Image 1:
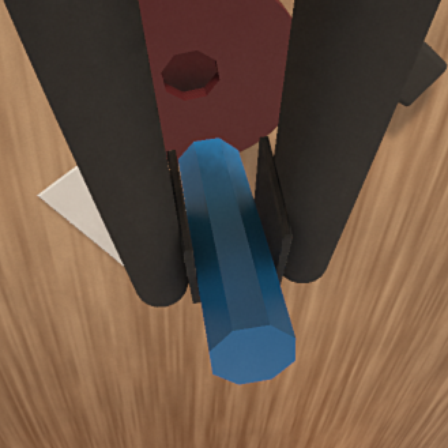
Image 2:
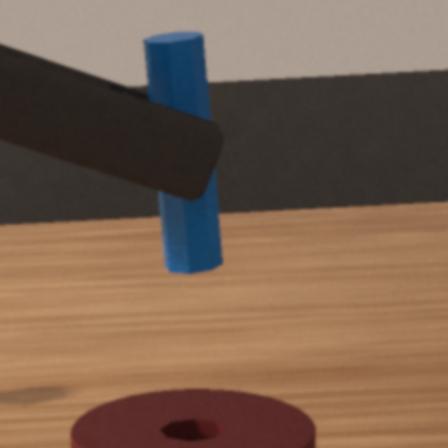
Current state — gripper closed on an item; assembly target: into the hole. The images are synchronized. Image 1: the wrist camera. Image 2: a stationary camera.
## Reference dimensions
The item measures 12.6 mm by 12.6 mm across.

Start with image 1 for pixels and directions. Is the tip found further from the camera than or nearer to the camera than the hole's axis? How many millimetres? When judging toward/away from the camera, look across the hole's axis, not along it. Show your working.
Image 1: tip at (209, 165), hole at (190, 75)
Image 2: tip at (194, 265), hole at (192, 430)
Let g be the gap along the axis, d the offset away from image 1's camera, and s the offset to the right in image 1
s ≈ -0.6 mm
In image 1 it looks 19.5 mm out along the axis: 0.46 g + 0.89 d = 19.5
In image 2 it looks 38.1 mm out along the axis: 0.94 g + 0.11 d + 0.33 s = 38.1
Solving: g = 40.6 mm, d = 0.9 mm
Answer: 0.9 mm further

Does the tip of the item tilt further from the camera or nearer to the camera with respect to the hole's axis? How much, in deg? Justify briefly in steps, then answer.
Tip at (209, 165)
50 mm back along its center line: (249, 341)
If it were straight, that would be at (253, 355)
The difference has a component of 14.0 px nearer to the camera
At about 3.8 px/mm, that's 14.0 / 3.8 = 3.7 mm
Its rear end leans asin(3.7 / 50) = 4° that way, so its tip points further from the camera
Answer: 4° further

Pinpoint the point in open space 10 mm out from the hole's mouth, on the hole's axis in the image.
(195, 93)

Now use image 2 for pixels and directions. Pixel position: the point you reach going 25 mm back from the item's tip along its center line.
(184, 160)

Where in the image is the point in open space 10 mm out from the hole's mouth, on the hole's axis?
(191, 390)

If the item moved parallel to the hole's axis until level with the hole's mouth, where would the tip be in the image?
(197, 430)

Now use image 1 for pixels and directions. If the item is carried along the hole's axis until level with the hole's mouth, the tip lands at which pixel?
(189, 79)
